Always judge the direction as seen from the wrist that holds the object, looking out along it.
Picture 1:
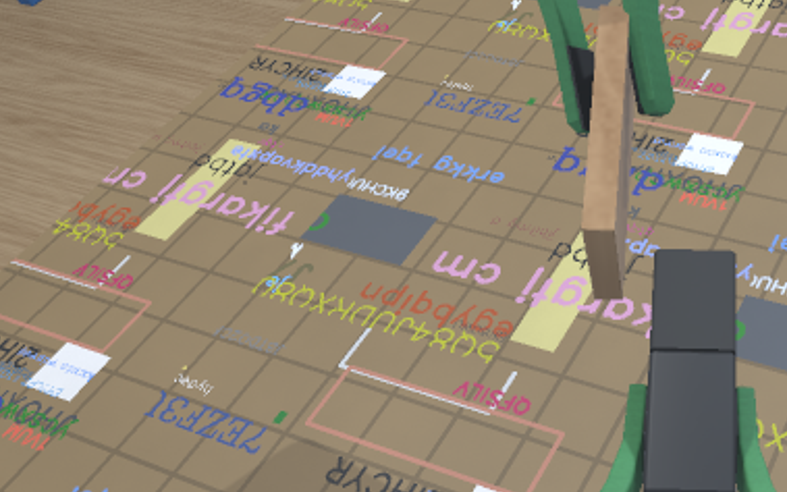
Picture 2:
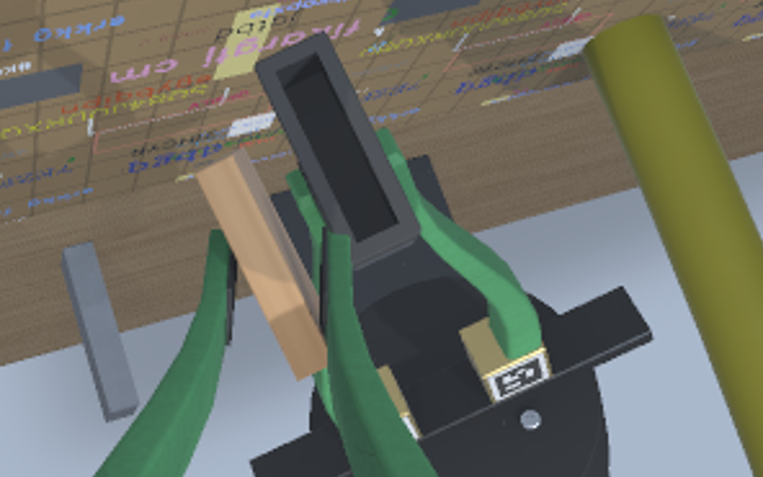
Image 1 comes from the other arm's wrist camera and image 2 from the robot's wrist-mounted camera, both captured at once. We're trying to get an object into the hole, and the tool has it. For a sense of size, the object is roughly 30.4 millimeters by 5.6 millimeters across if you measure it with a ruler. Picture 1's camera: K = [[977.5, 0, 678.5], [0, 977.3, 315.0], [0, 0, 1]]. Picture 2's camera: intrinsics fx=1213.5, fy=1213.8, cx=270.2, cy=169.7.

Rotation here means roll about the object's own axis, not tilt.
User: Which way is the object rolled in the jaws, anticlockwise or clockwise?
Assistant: Anticlockwise
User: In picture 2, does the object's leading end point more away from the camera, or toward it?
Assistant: Away
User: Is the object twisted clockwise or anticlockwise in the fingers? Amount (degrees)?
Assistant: 29 degrees anticlockwise
